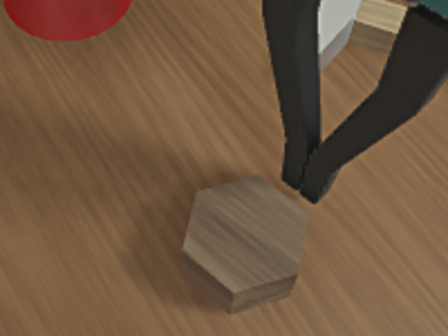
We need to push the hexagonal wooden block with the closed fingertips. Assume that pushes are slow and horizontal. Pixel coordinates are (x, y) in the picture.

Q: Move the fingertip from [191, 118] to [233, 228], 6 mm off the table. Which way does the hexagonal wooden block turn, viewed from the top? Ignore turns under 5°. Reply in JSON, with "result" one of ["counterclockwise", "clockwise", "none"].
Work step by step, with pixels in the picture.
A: In the picture, it goes mostly down.
The center of mass is at [244, 245]. Projected to the push's height, it's at [242, 252].
The push's line passes through the center of mass.
Pushing down, through the center of mass, slides it with almost no turn.
Answer: {"result": "none"}
